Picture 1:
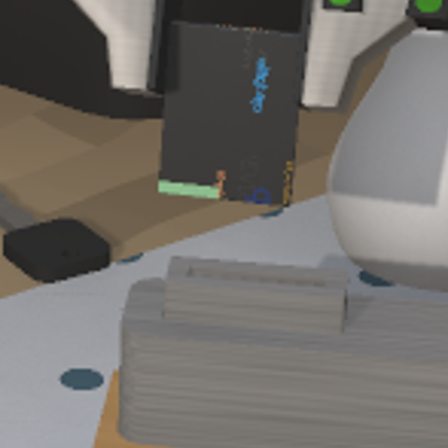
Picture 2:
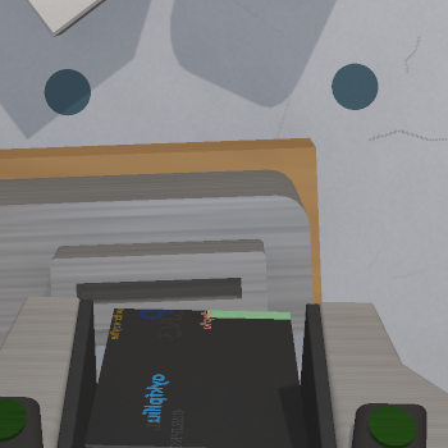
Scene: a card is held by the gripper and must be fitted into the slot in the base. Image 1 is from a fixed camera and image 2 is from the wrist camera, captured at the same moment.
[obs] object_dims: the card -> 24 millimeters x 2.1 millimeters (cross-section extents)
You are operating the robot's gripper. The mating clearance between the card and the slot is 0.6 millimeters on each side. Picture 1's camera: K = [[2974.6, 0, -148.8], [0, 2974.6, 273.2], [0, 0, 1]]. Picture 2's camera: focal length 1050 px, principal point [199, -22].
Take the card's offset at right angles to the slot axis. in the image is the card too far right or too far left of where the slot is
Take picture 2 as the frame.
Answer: too far right

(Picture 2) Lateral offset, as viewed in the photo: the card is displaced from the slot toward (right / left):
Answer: Right

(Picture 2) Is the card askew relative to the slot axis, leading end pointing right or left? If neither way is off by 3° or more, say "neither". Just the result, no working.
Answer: neither

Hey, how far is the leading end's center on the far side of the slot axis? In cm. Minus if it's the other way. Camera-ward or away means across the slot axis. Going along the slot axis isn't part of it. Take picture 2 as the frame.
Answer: -0.2

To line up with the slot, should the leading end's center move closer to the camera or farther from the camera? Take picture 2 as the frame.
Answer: Farther

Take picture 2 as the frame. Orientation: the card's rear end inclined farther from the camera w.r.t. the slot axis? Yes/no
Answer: Yes

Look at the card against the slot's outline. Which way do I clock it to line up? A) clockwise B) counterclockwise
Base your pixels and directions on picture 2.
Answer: B

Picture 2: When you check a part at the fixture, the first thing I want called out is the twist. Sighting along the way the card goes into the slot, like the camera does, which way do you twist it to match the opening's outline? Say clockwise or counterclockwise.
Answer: counterclockwise
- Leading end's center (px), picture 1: [224, 198]
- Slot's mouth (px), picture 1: [257, 276]
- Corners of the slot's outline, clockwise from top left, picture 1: [189, 267], [326, 278], [325, 286], [187, 275]
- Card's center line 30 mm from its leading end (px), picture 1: [237, 38]
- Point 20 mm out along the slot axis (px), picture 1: [262, 179]
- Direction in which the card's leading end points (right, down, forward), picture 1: [-0.03, 0.94, 0.33]
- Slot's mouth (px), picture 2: [159, 291]
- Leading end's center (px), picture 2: [201, 316]
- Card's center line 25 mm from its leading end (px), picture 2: [197, 420]
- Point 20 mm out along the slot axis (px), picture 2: [152, 335]
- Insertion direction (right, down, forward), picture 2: [0.01, 0.00, 1.00]
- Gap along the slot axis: 1.6 cm
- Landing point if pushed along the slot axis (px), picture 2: [202, 283]
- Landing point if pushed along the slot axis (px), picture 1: [220, 276]
